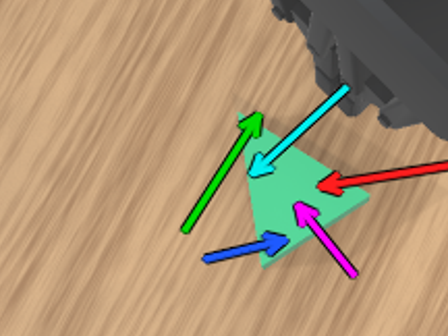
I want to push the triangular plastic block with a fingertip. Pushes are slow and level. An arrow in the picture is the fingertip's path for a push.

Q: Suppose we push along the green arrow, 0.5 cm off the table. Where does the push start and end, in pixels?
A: From (185, 229) to (258, 116)

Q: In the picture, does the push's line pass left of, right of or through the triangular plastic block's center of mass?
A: Left of it

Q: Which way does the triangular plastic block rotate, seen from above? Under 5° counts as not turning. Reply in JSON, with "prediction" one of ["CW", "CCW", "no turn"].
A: {"prediction": "CW"}
